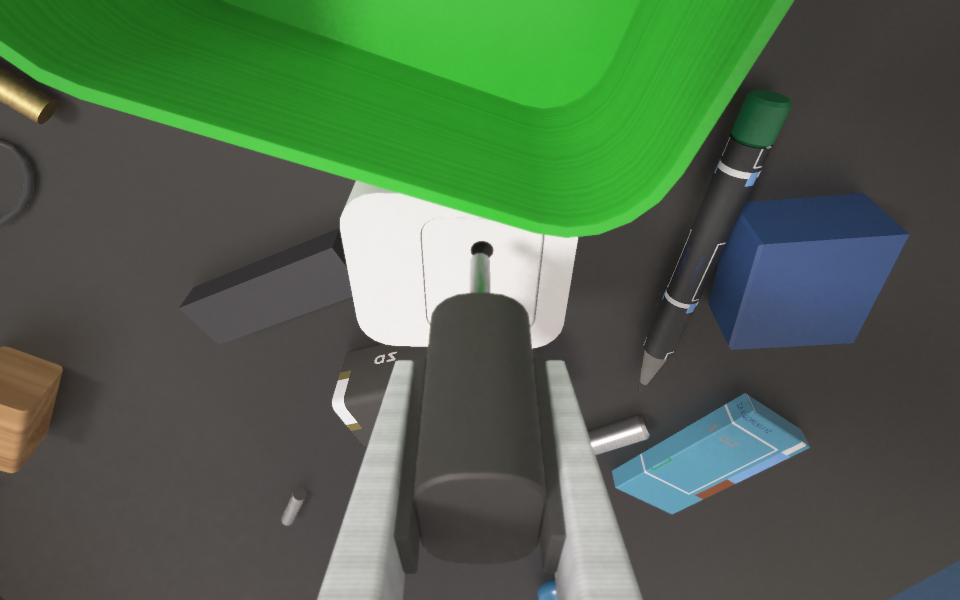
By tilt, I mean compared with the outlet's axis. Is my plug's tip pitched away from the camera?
No.
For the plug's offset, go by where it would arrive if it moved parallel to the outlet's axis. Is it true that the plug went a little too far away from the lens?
No
